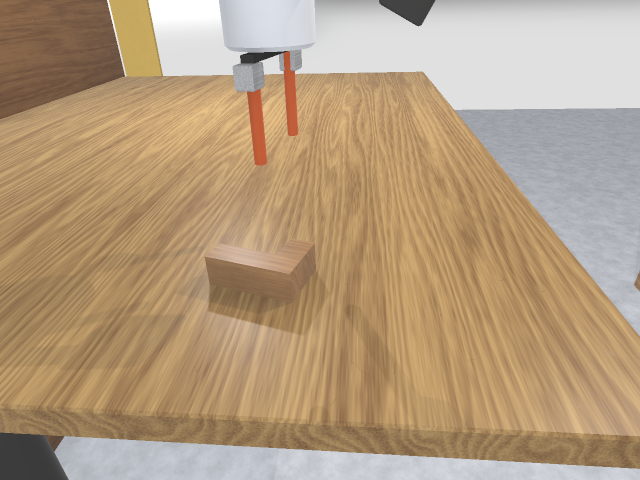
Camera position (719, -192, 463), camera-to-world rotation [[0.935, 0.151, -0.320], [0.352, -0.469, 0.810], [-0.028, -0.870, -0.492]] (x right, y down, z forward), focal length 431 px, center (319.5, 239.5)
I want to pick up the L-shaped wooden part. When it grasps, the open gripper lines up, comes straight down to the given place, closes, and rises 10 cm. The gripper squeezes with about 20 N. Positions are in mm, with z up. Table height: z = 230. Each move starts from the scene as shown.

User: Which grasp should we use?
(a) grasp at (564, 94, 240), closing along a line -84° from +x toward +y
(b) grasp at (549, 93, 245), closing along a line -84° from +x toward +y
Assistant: (b)

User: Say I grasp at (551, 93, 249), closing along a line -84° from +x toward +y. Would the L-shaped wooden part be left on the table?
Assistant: No.

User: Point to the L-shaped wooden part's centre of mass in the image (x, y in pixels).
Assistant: (265, 269)
